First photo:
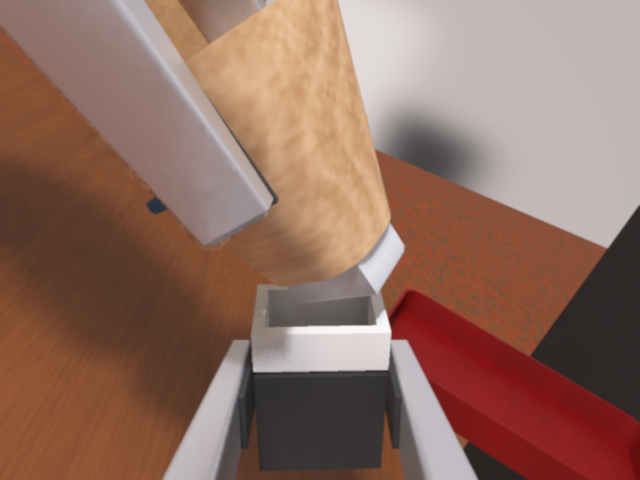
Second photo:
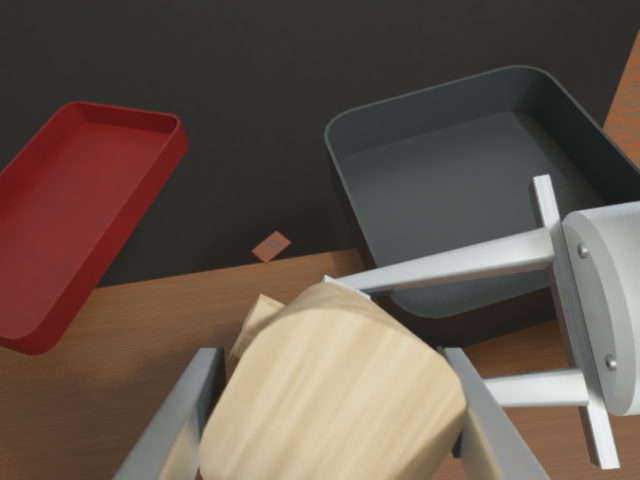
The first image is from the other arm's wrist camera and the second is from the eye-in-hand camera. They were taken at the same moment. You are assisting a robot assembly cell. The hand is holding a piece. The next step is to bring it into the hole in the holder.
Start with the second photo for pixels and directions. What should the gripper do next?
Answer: Swing the piece's rear end 32.4° up in the image, pivoting on its tip. Twist it 36.7° counterclockwise, as seen from its rear end. Move the piece 1.2 mm right and 7.5 mm down in the image. Then slide it straight in.

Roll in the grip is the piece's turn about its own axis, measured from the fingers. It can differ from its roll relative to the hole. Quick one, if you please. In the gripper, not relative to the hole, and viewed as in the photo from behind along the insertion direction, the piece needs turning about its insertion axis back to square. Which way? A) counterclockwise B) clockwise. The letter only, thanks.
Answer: A

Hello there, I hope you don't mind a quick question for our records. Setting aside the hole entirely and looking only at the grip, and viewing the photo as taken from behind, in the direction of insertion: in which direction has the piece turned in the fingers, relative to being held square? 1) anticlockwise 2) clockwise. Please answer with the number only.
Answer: 2
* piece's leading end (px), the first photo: (351, 278)
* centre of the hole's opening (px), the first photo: (319, 306)
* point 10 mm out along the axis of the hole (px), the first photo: (319, 271)
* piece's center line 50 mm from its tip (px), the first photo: (228, 98)
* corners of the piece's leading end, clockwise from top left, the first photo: (331, 264), (404, 251), (376, 294), (302, 303)
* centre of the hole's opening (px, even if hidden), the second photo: (333, 342)
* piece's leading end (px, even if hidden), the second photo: (329, 316)
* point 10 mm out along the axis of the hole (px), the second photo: (332, 340)
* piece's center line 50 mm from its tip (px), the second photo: (329, 411)
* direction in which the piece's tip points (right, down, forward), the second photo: [0.02, -0.31, 0.95]
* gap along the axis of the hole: 8.0 mm
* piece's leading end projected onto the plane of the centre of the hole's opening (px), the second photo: (330, 319)
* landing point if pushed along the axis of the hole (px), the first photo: (350, 306)
